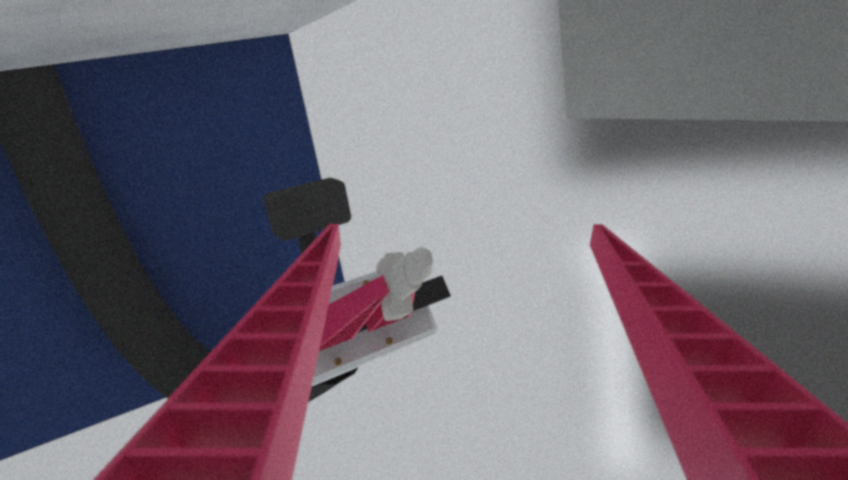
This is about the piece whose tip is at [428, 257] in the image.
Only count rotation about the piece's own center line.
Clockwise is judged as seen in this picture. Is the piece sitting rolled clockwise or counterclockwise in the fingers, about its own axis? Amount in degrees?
Clockwise, 13°
